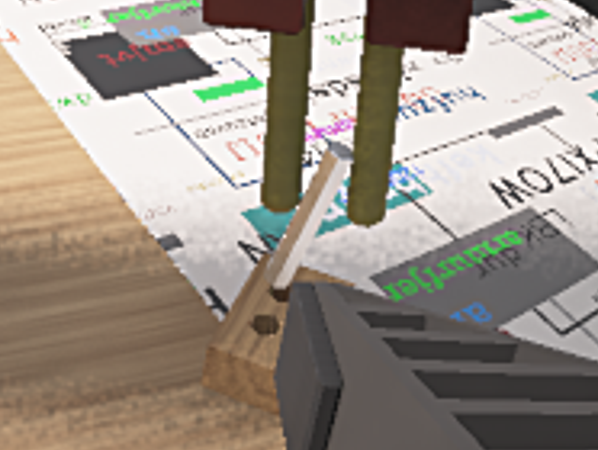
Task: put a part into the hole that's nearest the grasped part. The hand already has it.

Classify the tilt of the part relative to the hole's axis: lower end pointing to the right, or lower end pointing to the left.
left
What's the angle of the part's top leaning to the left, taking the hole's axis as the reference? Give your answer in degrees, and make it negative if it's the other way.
-12
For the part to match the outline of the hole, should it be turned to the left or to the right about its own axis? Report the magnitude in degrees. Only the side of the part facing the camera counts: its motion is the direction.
Unclear from this view: probably between 24 degrees left and 14 degrees right. I'd look again from closer, or from another side.
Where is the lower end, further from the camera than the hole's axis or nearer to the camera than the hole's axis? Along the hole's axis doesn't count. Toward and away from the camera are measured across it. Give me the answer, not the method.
nearer
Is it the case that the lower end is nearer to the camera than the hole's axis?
yes
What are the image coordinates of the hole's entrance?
[265, 323]
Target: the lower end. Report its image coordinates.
[275, 278]
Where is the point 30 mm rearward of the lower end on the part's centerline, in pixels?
[332, 168]
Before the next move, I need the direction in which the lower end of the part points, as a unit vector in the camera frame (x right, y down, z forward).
[-0.24, 0.80, 0.56]
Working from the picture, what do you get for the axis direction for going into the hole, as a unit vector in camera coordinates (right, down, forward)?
[-0.04, 0.84, 0.54]
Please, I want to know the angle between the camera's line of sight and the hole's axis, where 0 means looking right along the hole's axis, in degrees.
45 degrees
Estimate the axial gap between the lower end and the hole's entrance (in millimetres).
16.4 mm
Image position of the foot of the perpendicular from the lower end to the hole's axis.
[277, 269]
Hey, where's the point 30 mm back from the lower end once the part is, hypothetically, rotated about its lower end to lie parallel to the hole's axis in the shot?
[300, 161]
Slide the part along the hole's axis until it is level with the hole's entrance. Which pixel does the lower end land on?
[263, 333]
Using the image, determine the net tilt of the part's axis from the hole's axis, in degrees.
12 degrees
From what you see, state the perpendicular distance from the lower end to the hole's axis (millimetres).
2.9 mm
